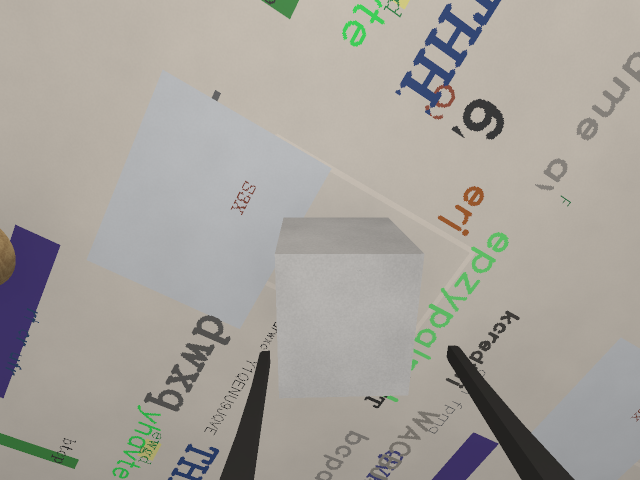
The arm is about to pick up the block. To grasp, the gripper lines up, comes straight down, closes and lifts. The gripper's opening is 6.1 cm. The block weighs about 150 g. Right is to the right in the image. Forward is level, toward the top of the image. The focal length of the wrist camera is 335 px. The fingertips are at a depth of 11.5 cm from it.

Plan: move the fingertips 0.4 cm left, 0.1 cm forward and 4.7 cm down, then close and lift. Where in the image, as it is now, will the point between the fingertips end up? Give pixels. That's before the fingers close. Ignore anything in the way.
(334, 290)

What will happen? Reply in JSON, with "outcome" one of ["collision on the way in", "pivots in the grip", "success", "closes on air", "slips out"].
{"outcome": "success"}
